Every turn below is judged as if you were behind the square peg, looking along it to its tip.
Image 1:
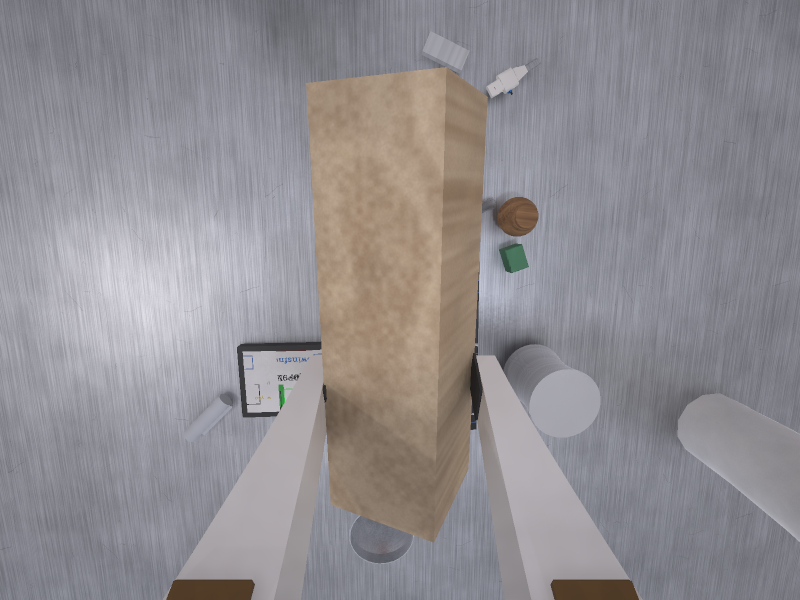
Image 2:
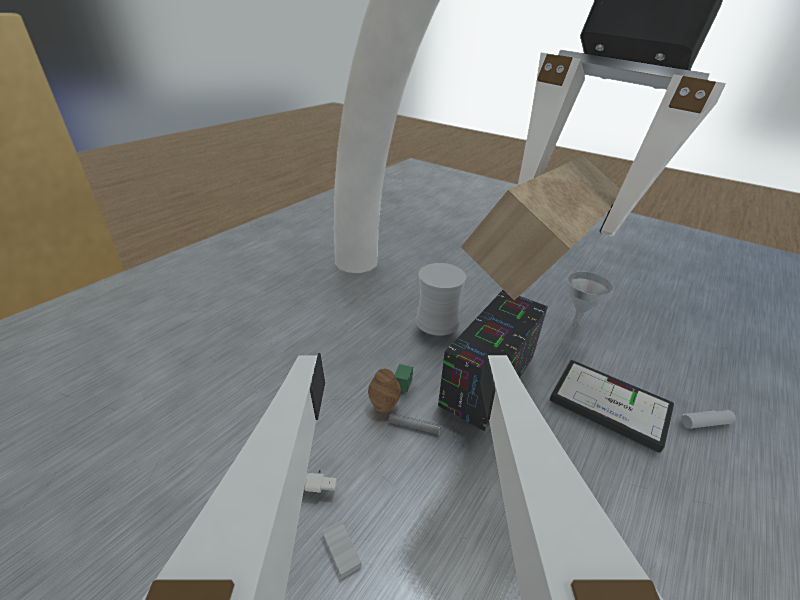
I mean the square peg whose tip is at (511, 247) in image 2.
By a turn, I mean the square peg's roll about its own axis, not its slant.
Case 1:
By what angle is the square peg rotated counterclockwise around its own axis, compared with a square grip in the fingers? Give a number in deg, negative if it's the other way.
25
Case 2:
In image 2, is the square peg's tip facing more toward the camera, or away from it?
toward
